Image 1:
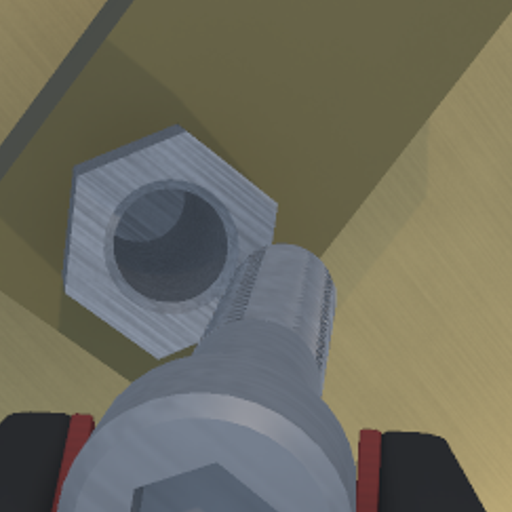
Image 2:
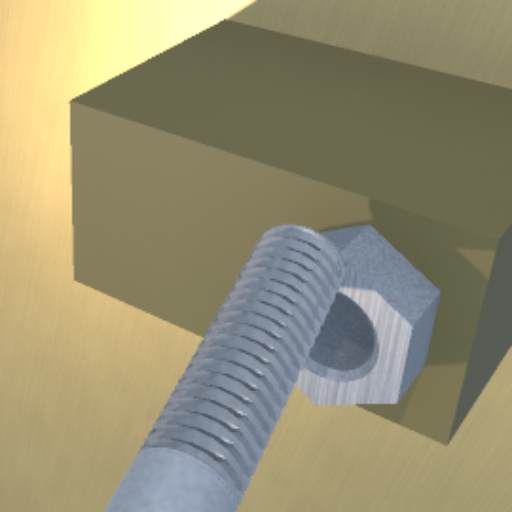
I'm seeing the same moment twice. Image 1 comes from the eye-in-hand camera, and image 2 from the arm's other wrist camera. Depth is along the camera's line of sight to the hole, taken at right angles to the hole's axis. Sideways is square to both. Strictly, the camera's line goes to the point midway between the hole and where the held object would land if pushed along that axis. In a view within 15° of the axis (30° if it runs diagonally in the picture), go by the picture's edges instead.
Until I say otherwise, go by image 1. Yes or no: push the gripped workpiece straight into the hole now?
No. Swing the gripped workpiece's rear end 14 degrees right, pivoting on its tip. Shift the gripped workpiece 16 mm left and 7 mm up in the image. Then push it straight in.
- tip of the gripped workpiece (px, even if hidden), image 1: [283, 294]
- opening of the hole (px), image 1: [172, 248]
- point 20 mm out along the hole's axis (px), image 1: [188, 272]
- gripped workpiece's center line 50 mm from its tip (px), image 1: [253, 386]
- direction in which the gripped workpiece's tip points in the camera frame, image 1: [0.02, -0.32, 0.95]
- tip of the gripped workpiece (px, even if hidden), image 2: [301, 258]
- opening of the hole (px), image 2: [326, 334]
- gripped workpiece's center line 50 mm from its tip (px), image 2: [181, 492]
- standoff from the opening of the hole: 4 mm
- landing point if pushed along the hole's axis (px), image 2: [312, 248]
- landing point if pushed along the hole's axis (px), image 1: [278, 289]

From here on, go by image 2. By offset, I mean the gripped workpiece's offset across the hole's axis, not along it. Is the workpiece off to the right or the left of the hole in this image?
The left

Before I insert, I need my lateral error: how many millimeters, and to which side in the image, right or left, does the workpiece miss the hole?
12 mm, left
